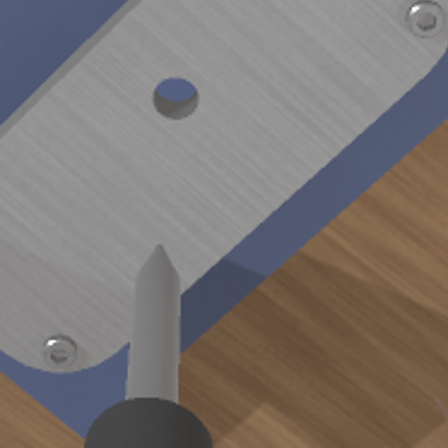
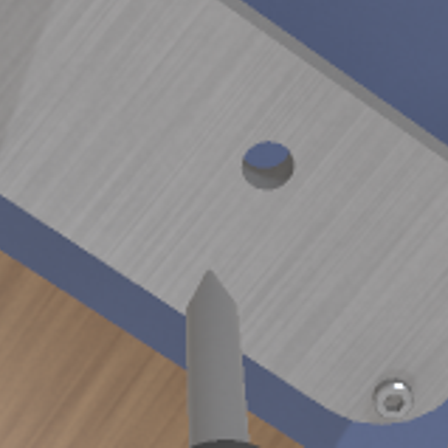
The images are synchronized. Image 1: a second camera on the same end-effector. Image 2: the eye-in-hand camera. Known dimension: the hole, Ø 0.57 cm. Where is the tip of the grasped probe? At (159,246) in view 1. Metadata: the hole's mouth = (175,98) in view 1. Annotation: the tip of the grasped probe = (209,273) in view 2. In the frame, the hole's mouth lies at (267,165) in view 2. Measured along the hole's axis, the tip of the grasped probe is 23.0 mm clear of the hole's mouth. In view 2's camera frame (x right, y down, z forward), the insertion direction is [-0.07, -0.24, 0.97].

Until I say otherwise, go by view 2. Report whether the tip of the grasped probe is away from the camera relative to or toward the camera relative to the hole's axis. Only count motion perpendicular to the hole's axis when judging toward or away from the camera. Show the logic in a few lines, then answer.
View 2: tip at (209,273), hole at (267,165)
View 1: tip at (159,246), hole at (175,98)
Let g be the gap along the axis, d the offset away from view 2's camera, and s the offset to the right in view 2
s ≈ -6.8 mm
In view 2 it looks 9.0 mm out along the axis: 0.45 g + 0.89 d + 0.04 s = 9.0
In view 1 it looks -1.1 mm across the axis (right is positive): 1.0 d - 0.02 s = -1.1
Solving: g = 23.0 mm, d = -1.2 mm
Answer: toward
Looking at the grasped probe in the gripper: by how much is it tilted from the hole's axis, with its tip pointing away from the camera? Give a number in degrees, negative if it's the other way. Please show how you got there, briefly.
If it were straight, the grasped probe would be seen about 30° from end-on
It's seen about 30° from end-on
Its tail end leans 30 - 30 = 0°
Answer: 0
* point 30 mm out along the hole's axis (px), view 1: (170,225)
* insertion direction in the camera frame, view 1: [0.06, -0.29, 0.96]
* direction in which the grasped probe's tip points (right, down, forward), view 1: [0.06, -0.29, 0.96]
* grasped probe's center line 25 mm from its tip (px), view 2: (218,434)
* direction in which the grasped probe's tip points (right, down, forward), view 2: [-0.07, -0.24, 0.97]
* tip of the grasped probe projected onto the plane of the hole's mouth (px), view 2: (203,161)
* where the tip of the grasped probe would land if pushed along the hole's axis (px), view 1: (164,148)
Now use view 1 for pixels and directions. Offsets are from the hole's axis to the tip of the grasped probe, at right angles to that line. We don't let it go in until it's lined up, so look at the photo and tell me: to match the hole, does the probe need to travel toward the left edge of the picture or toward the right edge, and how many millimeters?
Toward the right edge, 1.0 mm
